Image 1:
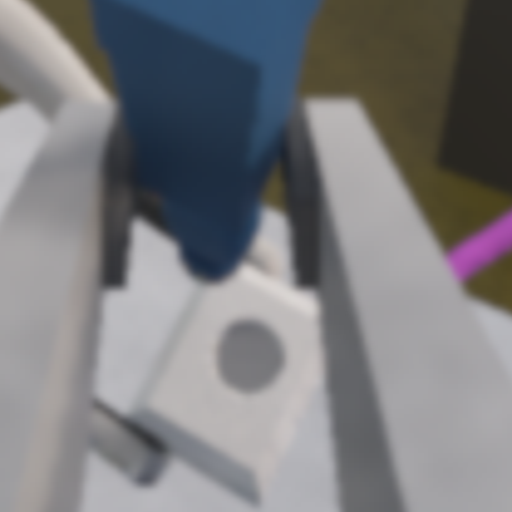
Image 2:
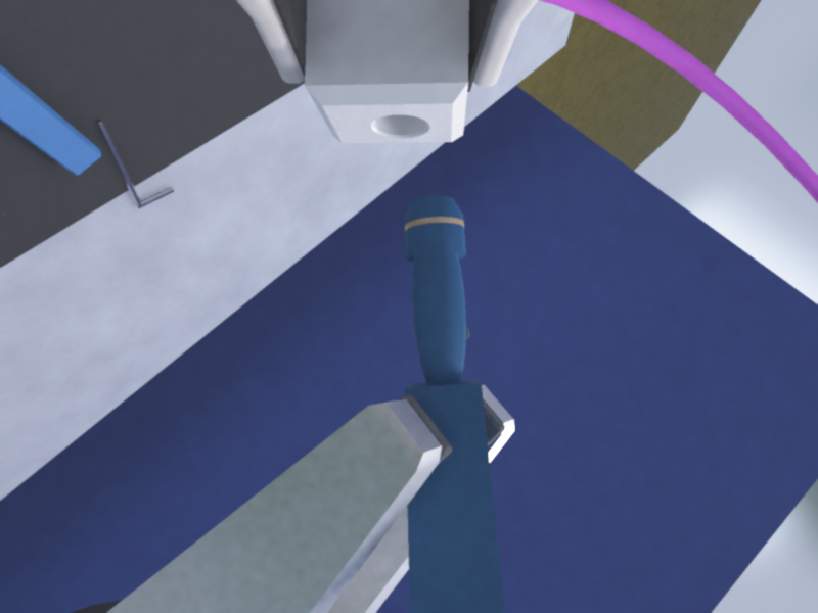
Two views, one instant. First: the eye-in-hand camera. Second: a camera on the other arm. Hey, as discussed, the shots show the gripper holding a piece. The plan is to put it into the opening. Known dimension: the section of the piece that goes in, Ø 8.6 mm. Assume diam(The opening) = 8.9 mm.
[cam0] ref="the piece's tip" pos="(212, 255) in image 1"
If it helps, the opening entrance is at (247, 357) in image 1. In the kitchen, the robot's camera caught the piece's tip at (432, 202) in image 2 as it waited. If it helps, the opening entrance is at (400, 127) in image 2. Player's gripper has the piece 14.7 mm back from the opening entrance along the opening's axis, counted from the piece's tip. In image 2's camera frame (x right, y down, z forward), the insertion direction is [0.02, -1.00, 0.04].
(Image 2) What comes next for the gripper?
Swing the piece's tail end 4.2 degrees to the left and 2.9 degrees away from the viewer, pivoting on its tip. Shift the piece 5.2 mm to the left and 8.6 mm away from the viewer. Then push it straight in.
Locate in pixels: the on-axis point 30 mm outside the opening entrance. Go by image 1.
(254, 304)
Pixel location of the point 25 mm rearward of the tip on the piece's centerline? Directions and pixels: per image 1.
(211, 175)
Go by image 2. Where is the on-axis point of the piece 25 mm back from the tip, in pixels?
(443, 374)
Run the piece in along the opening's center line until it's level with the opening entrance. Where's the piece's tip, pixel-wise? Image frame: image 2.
(434, 104)
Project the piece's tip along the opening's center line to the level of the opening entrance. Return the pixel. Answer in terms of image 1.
(212, 284)
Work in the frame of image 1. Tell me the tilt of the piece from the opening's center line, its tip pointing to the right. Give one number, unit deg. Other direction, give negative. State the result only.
+0.2
